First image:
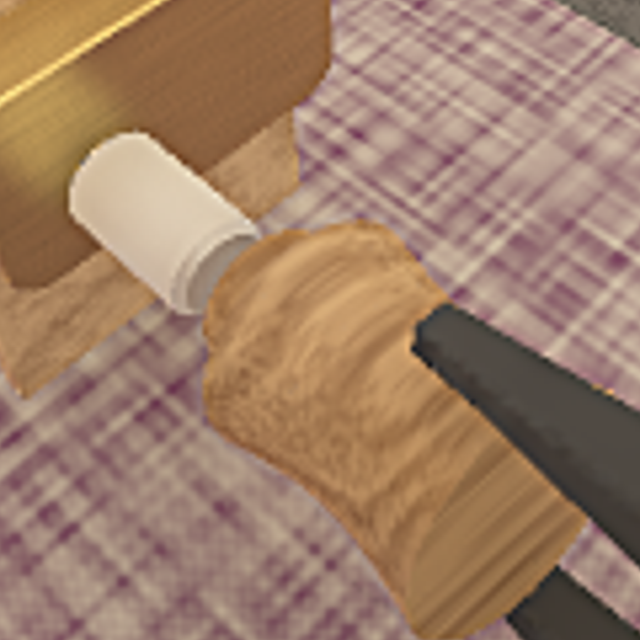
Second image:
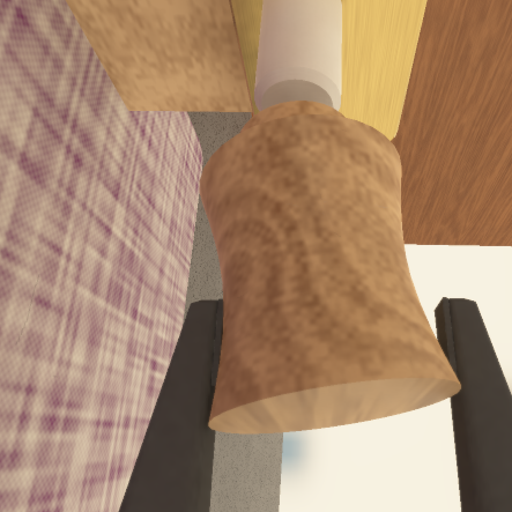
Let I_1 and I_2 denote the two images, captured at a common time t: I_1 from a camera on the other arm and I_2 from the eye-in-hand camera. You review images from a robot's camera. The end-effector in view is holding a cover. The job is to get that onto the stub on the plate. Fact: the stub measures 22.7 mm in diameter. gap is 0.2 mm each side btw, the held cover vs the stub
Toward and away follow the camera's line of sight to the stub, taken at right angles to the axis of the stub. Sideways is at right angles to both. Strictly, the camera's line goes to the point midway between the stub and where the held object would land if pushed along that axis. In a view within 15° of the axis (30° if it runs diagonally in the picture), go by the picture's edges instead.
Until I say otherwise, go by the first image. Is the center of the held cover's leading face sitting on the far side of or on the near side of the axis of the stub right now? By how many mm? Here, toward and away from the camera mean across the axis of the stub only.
1 mm to the far side

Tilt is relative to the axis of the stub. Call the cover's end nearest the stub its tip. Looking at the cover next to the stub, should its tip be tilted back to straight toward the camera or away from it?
Its tip should be tilted back toward the camera.

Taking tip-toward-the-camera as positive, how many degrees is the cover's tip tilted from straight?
-10 degrees

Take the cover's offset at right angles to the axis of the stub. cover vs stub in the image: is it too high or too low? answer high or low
high
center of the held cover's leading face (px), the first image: x=267, y=296
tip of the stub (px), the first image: x=222, y=273
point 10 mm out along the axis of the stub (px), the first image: x=257, y=303
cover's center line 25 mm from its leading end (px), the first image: x=350, y=368
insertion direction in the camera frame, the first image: [-0.71, -0.51, 0.48]
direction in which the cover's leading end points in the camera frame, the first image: [-0.65, -0.42, 0.63]
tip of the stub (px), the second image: x=297, y=107
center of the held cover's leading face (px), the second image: x=295, y=145
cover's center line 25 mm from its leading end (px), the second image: x=308, y=228
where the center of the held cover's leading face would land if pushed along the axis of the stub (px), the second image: x=297, y=113
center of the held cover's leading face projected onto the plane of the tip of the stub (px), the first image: x=232, y=266

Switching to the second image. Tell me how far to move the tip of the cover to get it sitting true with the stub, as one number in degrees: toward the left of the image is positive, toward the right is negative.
-9°

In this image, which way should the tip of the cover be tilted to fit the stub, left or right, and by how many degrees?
Right, 9 degrees
